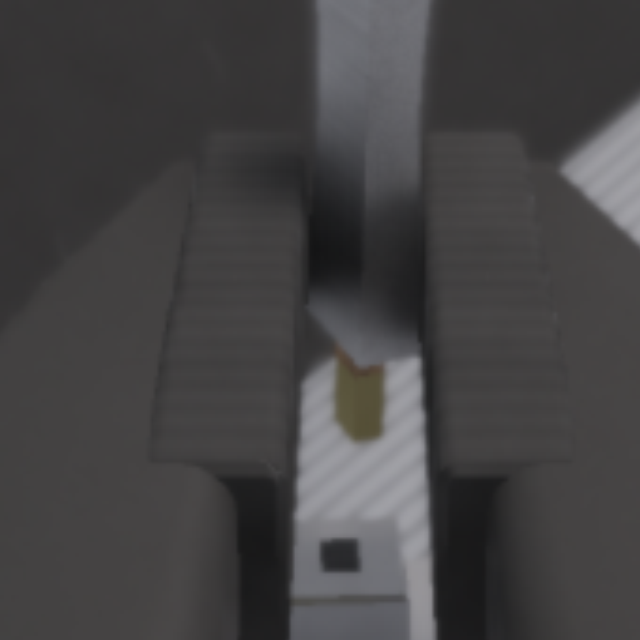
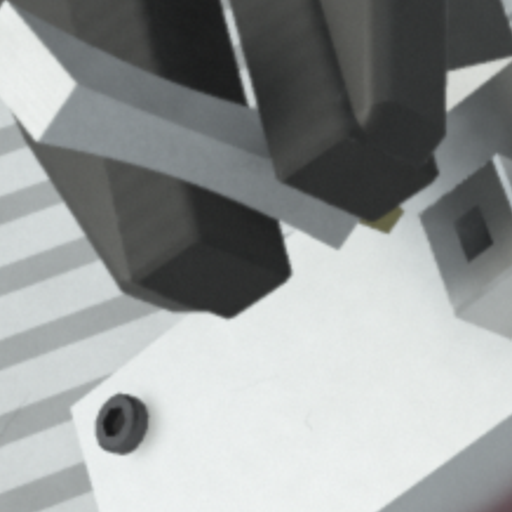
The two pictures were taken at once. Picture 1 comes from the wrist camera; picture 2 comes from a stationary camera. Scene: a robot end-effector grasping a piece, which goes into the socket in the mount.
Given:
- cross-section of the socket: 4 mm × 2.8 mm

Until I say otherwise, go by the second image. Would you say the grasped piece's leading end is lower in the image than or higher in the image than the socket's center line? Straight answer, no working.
Lower
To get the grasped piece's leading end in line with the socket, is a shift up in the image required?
Yes
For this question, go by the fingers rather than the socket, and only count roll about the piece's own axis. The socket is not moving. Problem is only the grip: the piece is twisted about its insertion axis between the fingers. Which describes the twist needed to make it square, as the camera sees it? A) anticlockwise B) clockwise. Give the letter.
B
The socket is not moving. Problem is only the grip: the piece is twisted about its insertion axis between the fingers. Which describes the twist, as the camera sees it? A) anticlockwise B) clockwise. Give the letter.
A
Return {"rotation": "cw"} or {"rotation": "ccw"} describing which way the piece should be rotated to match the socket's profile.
{"rotation": "cw"}
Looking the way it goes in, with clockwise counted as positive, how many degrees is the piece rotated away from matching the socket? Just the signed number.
-19
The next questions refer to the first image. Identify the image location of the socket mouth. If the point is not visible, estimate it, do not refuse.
[340, 555]
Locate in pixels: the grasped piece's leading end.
[358, 430]
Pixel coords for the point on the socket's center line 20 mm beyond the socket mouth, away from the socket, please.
[341, 295]
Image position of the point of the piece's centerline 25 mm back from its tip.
[368, 82]
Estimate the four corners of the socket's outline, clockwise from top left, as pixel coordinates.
[319, 539], [358, 538], [362, 571], [321, 573]
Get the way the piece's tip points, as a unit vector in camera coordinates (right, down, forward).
[-0.03, 0.95, 0.32]
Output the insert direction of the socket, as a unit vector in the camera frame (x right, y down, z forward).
[-0.01, 0.94, 0.34]
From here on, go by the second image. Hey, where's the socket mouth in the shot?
[473, 233]
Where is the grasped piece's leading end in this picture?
[385, 210]
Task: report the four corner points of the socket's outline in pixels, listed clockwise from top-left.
[452, 223], [478, 203], [493, 244], [468, 263]
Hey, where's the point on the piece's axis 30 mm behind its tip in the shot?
[110, 104]
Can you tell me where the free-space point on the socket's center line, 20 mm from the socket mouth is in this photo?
[309, 161]
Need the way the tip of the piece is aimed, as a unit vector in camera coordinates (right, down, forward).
[0.62, 0.27, 0.74]
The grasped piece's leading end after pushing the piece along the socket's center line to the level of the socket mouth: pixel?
[463, 243]
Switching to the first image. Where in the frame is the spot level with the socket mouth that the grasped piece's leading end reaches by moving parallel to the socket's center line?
[357, 553]
